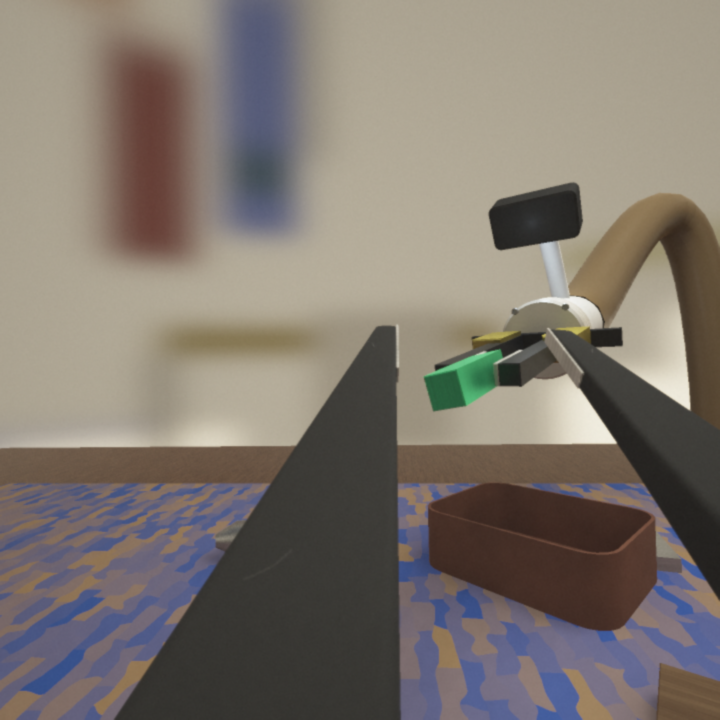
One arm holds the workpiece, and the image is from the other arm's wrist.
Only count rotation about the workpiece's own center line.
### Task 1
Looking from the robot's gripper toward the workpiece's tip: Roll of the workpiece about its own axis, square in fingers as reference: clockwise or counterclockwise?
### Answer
clockwise
